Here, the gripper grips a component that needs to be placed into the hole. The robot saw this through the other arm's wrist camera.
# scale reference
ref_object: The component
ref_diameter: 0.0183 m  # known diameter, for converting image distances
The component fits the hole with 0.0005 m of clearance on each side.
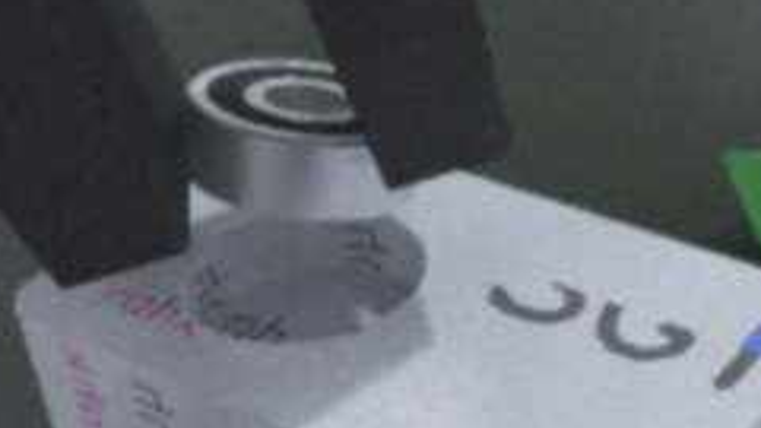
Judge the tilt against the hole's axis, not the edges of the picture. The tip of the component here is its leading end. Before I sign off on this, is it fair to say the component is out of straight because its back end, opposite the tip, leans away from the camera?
Yes

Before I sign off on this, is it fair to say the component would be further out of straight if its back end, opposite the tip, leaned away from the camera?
Yes

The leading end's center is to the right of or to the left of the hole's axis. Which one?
right

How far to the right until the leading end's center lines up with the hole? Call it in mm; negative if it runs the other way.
-1.0

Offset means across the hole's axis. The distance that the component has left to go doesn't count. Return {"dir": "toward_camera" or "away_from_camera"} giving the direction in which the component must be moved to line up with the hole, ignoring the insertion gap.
{"dir": "toward_camera"}

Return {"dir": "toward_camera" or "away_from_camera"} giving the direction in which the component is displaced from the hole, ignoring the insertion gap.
{"dir": "away_from_camera"}

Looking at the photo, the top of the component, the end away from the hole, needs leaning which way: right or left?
left

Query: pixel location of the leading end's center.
[301, 173]

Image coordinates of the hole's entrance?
[305, 270]

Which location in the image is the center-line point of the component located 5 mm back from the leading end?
[306, 114]

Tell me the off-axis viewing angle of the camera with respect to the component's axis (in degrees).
68 deg

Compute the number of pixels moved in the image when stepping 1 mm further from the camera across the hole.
6.9

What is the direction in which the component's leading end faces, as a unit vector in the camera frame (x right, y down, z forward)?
[-0.18, 0.89, 0.42]

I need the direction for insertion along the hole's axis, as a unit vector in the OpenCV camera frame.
[0.01, 0.81, 0.58]

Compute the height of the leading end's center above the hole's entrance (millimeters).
5.9 mm

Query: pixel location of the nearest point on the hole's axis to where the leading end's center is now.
[294, 206]

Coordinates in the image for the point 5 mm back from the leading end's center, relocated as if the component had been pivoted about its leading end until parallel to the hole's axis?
[292, 118]

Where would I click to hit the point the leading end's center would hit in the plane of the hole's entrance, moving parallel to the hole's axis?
[312, 235]
